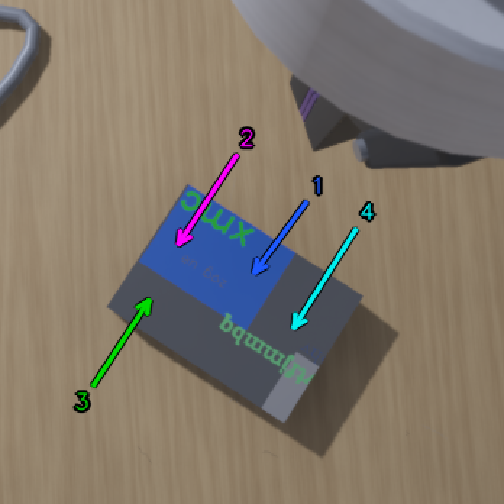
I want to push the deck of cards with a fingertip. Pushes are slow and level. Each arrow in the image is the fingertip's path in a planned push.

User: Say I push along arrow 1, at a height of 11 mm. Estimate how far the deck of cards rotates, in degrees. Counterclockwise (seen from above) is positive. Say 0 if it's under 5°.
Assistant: 0
